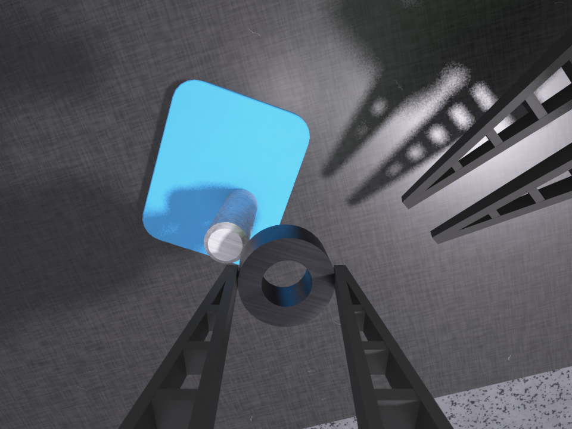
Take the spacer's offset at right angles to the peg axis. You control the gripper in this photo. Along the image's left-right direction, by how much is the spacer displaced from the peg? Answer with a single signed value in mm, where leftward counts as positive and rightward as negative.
-24 mm

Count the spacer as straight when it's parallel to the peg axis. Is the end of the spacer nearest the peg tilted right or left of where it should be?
left

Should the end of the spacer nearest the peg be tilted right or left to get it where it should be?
right

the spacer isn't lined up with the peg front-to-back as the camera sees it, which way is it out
back, away from the camera

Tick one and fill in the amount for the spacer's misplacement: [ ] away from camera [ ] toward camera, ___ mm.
Away from camera, 3 mm

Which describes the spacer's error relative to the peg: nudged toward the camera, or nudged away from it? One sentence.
It's nudged away from the camera.
